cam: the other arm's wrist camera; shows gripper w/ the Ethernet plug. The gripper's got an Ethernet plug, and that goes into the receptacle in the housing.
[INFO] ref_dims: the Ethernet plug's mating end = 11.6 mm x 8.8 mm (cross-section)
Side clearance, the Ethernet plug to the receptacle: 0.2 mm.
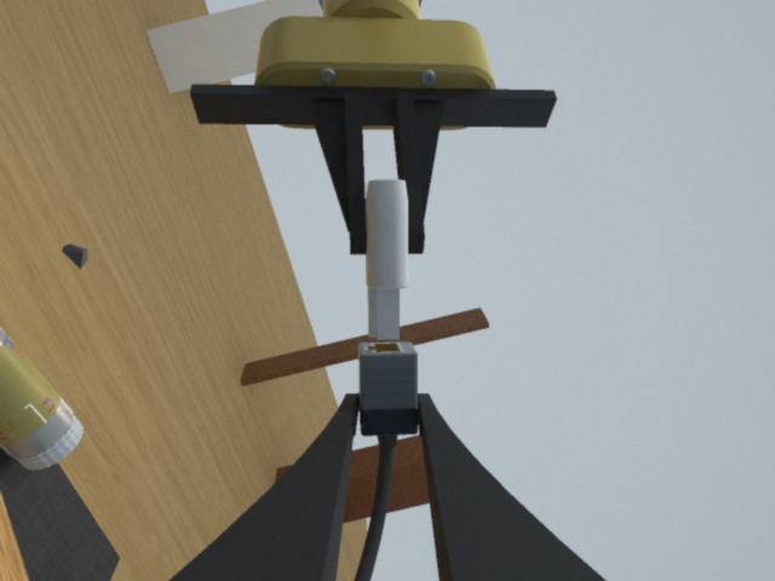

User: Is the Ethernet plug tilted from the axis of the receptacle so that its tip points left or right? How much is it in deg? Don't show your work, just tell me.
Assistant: 0 deg
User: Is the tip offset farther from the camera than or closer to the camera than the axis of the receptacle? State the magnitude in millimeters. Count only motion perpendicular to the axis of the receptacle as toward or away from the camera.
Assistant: 0.0 mm
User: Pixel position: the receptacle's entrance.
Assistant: [386, 347]
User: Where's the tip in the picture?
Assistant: [386, 336]
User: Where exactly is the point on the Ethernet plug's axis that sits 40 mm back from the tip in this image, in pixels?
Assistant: [385, 200]
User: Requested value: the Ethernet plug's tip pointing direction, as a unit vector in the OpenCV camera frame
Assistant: [0.01, 1.00, 0.10]
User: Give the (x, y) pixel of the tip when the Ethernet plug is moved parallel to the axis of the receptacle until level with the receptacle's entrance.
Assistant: [386, 347]
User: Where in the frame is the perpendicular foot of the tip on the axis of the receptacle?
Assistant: [386, 336]
